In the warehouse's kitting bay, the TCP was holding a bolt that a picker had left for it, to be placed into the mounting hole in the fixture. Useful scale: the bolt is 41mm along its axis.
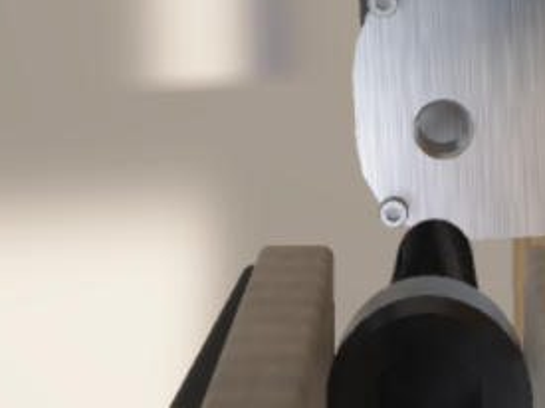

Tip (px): [434, 255]
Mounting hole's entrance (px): [443, 129]
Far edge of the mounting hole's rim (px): [445, 154]
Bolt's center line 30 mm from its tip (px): [431, 349]
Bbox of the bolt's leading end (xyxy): [398, 218, 471, 293]
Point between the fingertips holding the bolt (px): [429, 376]
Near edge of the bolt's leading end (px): [431, 218]
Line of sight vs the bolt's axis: 12 degrees
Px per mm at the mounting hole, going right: 6.1
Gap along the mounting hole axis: 52.2 mm
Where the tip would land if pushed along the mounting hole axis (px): [427, 122]

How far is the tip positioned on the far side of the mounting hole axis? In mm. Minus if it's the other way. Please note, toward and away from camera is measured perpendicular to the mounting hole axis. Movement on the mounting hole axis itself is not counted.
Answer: -1.4

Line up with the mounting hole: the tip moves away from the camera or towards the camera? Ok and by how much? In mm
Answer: Away, 1.4 mm

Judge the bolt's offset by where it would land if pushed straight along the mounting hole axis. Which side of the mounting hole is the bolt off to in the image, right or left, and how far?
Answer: Left, 2.4 mm

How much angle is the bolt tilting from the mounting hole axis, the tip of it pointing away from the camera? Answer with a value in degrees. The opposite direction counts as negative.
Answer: 11

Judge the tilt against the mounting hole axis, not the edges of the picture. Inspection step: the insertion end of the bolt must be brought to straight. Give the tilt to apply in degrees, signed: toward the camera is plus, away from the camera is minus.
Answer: 11°
